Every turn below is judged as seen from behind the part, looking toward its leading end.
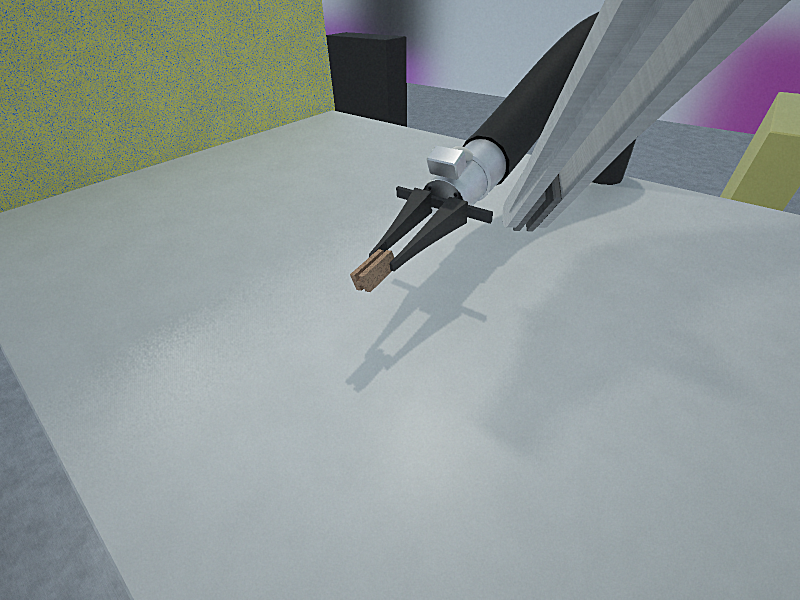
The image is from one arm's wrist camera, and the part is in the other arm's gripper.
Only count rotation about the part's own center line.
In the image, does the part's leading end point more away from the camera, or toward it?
Toward
